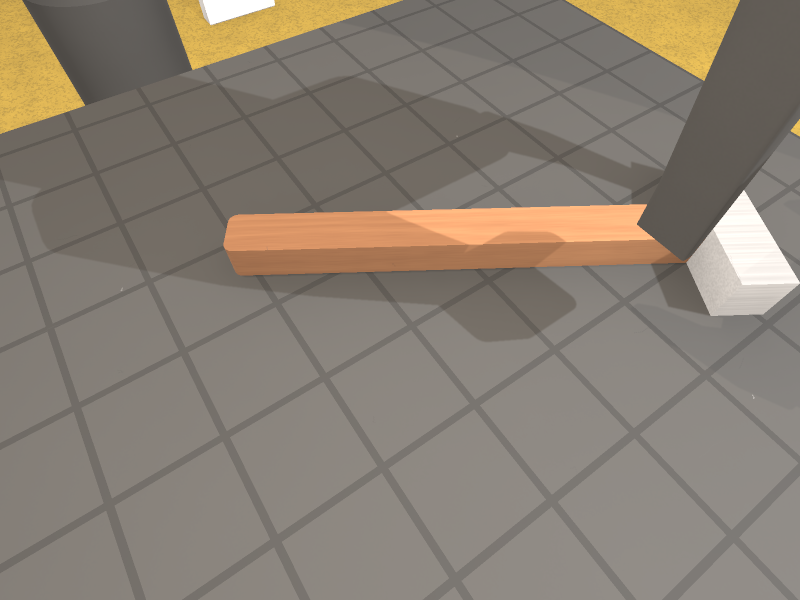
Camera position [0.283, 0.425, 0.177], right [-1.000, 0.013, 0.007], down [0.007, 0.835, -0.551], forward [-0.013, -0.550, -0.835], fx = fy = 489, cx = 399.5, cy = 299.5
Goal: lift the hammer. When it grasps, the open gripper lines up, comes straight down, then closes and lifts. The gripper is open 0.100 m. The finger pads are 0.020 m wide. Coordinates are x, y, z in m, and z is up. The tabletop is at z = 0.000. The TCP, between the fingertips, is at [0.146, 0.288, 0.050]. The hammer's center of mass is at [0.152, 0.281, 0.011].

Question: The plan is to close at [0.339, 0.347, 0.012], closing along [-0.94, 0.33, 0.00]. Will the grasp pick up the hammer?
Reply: No
